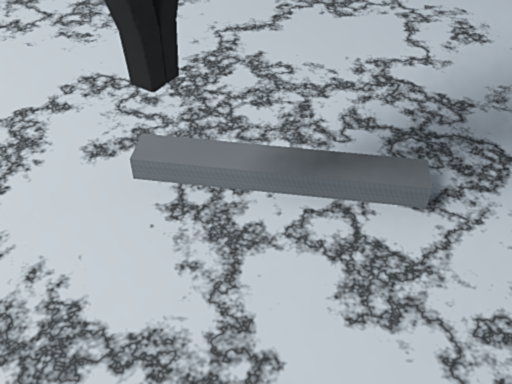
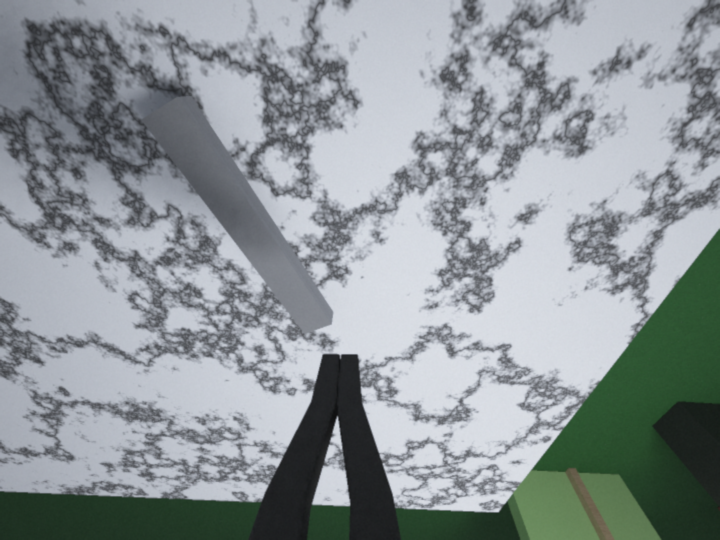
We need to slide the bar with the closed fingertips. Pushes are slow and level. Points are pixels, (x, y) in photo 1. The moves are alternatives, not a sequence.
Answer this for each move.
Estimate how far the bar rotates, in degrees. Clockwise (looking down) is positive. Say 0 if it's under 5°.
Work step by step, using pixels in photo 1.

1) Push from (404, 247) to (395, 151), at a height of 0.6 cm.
Center of mass: (278, 169)
Looking along the push, its line passes 6.9 cm right of the center of mass.
Pushing on the right turns it counterclockwise.
Answer: -27

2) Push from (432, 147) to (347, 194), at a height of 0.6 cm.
Center of mass: (278, 169)
Looking along the push, its line passes 3.8 cm left of the center of mass.
Pushing on the left turns it clockwise.
Answer: 24
